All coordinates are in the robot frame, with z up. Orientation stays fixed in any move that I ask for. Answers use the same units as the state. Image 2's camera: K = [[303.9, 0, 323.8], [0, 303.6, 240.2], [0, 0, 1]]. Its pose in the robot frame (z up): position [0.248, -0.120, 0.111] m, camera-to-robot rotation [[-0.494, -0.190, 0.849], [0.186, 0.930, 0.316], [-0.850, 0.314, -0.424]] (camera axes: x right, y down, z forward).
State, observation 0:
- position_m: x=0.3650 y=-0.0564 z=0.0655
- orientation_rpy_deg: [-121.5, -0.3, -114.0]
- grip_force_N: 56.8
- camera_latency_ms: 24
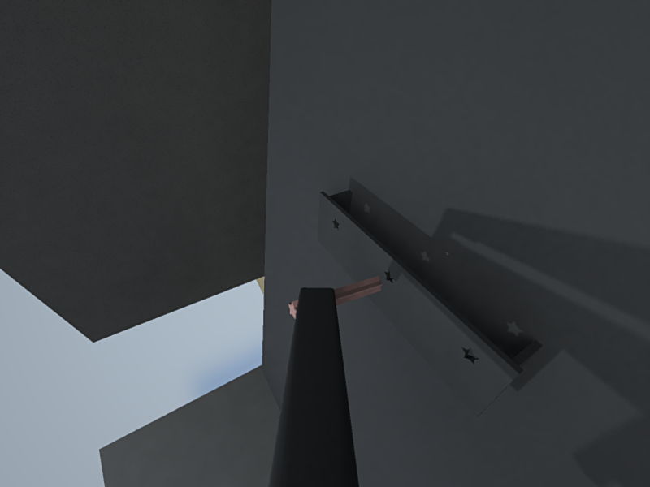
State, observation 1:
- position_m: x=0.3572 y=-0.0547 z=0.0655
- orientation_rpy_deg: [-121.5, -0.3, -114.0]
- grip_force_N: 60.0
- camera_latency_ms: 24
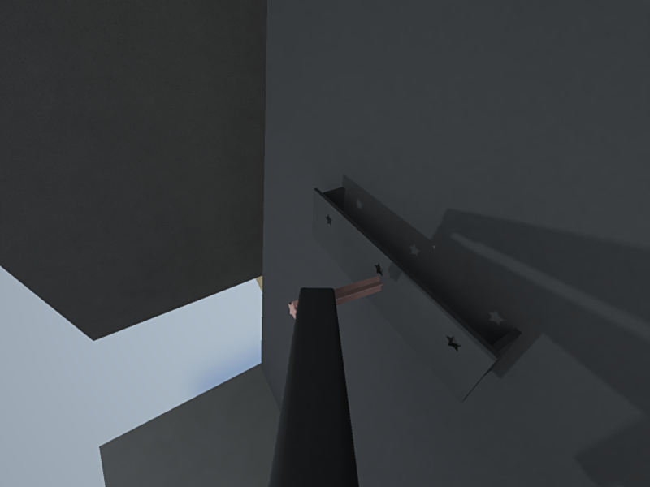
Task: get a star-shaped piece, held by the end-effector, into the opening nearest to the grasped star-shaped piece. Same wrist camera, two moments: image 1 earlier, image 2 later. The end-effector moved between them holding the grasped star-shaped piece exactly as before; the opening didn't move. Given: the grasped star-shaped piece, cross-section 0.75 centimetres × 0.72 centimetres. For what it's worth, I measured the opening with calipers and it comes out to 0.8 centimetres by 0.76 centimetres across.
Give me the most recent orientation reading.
[-121.5, -0.3, -114.0]

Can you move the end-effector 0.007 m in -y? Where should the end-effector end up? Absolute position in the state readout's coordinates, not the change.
x=0.3572 y=-0.0617 z=0.0655

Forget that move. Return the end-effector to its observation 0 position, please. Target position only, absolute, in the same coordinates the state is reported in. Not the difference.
x=0.3650 y=-0.0564 z=0.0655
